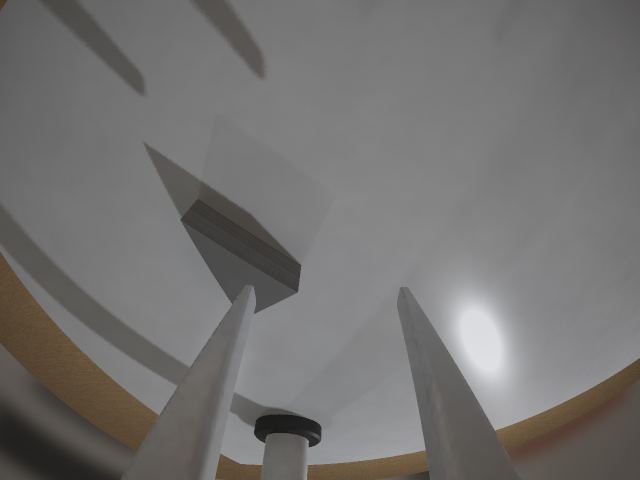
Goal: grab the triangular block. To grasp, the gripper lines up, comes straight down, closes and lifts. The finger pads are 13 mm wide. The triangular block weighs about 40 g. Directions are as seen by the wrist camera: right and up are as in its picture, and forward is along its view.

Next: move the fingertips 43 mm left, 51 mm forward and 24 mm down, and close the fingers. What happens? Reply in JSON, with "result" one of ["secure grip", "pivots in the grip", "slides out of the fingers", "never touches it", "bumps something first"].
{"result": "never touches it"}
